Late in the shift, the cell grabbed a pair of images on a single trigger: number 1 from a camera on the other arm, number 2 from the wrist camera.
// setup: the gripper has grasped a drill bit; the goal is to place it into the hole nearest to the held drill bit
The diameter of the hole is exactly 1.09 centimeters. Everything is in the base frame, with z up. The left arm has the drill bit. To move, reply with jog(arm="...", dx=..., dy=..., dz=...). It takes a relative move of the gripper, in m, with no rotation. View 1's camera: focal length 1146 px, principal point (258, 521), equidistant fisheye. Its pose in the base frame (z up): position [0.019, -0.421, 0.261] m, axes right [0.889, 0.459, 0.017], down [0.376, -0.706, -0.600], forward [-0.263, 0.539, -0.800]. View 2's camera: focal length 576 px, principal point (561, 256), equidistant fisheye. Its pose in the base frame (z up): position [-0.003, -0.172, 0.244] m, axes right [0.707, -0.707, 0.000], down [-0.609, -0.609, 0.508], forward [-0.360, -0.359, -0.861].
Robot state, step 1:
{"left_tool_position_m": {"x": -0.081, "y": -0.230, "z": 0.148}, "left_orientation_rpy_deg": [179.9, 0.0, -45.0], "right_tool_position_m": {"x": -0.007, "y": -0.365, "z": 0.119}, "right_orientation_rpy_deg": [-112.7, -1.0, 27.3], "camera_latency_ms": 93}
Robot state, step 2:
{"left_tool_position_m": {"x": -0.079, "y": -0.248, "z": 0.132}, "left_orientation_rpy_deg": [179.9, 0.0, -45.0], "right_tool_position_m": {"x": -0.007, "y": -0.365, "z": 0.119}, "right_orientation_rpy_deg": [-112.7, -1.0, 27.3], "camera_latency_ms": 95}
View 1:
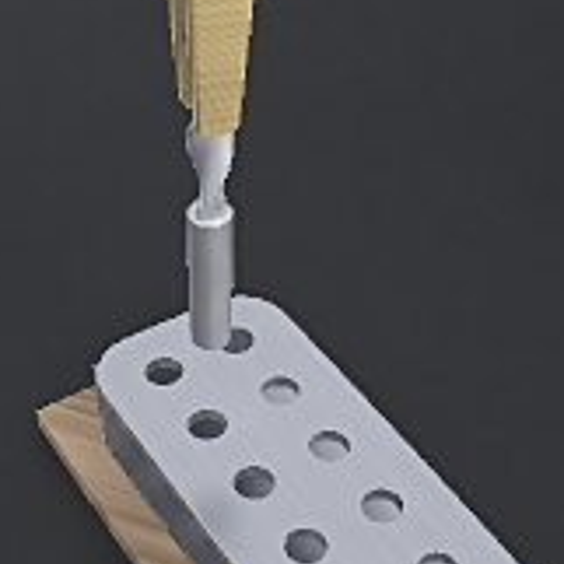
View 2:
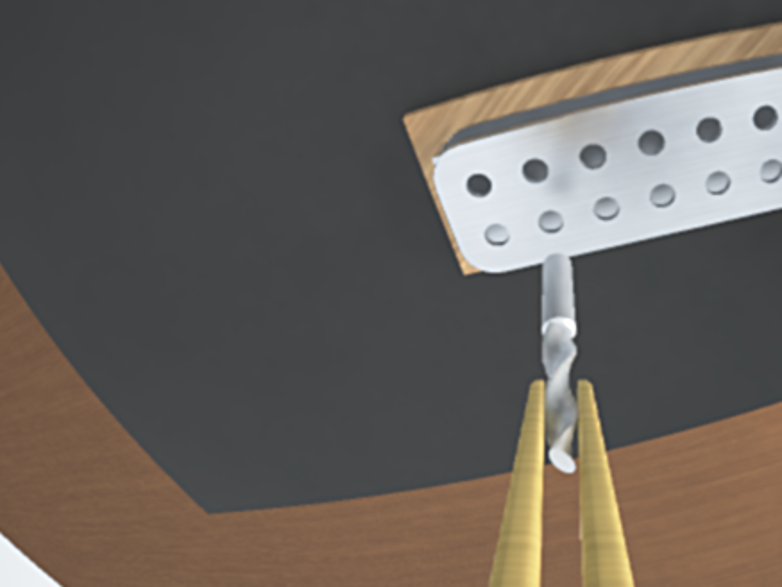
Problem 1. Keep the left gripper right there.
jog(arm="left", dx=0.000, dy=0.000, dz=0.000)
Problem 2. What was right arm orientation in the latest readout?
[-112.7, -1.0, 27.3]
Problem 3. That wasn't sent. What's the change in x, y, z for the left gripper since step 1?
{"x": 0.002, "y": -0.018, "z": -0.016}
